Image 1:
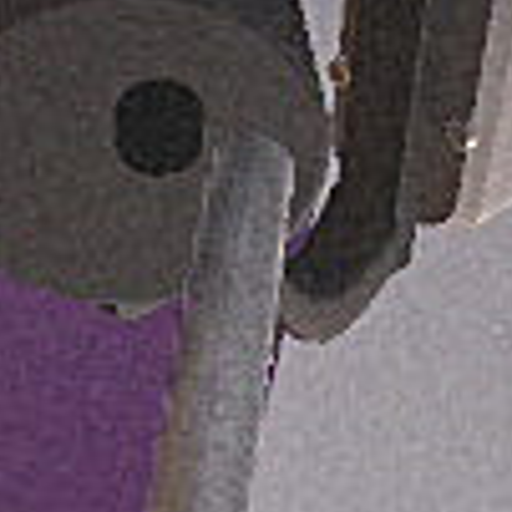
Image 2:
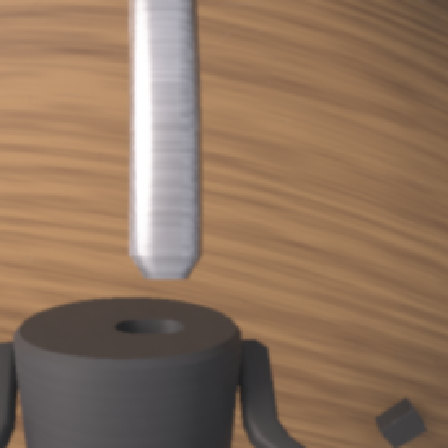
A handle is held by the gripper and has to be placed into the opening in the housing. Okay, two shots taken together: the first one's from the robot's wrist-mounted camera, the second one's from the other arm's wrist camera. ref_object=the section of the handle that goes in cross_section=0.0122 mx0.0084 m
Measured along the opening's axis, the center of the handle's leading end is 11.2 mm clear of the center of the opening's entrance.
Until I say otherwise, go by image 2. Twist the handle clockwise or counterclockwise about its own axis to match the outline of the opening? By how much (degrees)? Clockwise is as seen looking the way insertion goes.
counterclockwise, 4 degrees
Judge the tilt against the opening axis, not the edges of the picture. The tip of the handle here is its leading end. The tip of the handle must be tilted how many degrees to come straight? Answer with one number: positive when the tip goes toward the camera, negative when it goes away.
-9°
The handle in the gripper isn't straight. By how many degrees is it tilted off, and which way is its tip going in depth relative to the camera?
9°, tip toward the camera
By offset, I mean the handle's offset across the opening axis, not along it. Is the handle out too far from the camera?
No
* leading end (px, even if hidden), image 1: (252, 163)
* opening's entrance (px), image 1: (159, 128)
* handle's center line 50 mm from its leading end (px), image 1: (202, 476)
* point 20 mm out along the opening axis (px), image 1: (166, 225)
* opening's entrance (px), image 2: (149, 326)
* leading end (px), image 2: (166, 278)
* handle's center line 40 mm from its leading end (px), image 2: (164, 57)
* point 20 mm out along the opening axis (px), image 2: (149, 223)
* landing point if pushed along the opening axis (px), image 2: (165, 341)
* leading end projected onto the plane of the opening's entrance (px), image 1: (244, 111)
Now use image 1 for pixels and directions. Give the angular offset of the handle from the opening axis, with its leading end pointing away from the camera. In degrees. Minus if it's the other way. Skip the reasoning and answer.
+1
